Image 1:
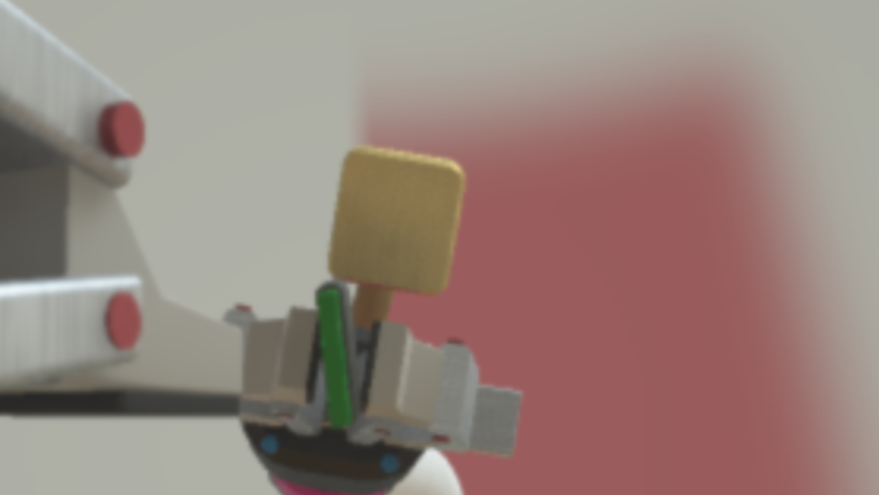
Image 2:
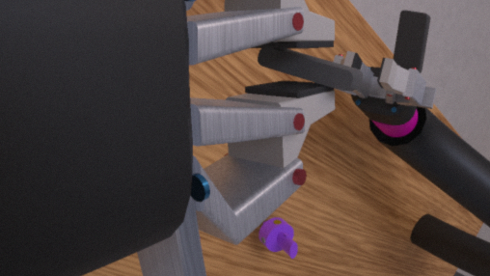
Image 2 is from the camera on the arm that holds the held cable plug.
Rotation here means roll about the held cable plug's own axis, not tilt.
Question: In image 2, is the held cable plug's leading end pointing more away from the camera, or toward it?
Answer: Away
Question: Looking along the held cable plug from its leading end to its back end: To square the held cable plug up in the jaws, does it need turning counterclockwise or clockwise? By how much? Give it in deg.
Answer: Clockwise, 15°
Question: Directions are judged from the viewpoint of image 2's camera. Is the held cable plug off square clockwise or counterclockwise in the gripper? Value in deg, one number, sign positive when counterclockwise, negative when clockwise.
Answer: -15
